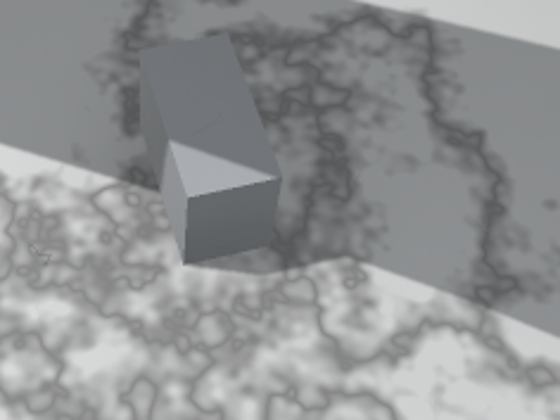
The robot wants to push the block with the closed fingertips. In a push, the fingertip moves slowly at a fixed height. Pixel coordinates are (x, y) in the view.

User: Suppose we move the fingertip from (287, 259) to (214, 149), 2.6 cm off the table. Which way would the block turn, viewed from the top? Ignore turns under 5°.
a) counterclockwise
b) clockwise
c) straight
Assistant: c
